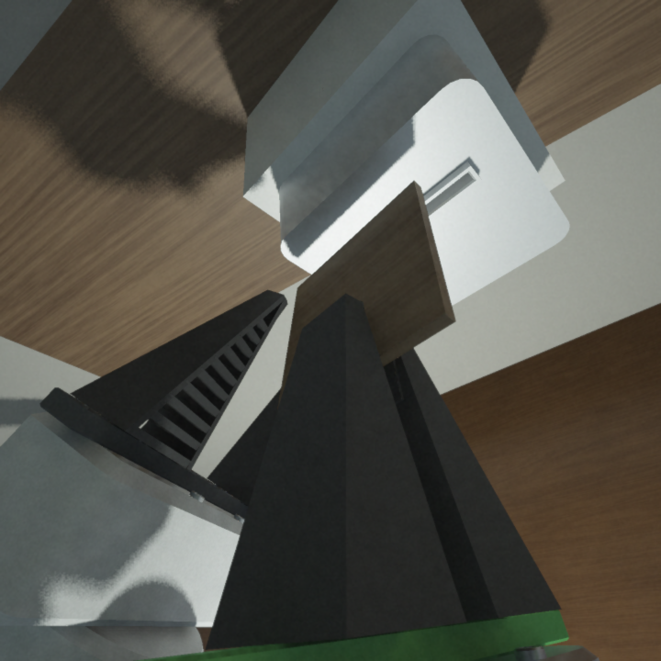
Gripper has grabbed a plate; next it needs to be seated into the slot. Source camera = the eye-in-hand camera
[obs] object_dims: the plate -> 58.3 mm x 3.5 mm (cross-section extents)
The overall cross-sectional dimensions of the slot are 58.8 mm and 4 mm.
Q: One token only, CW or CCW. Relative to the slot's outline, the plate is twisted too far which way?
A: CCW

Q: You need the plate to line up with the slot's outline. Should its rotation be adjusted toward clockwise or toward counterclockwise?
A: It should be adjusted toward clockwise.

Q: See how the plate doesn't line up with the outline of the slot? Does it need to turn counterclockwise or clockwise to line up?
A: clockwise

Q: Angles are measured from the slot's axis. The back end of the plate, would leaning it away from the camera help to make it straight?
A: Yes

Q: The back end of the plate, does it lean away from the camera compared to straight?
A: No

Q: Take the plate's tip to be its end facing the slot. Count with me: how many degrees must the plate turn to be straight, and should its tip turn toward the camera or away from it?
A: 10 degrees, toward the camera.

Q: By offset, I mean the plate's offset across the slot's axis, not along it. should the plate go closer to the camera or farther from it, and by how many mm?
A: farther from the camera, 8.8 mm

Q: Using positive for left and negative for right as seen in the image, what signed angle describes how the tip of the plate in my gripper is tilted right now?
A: -6°

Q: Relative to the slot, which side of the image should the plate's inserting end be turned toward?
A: Left

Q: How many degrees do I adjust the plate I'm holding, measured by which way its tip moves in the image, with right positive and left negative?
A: -6°

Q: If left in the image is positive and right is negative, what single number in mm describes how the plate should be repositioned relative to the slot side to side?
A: -17.7 mm

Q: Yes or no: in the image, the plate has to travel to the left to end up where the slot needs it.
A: No
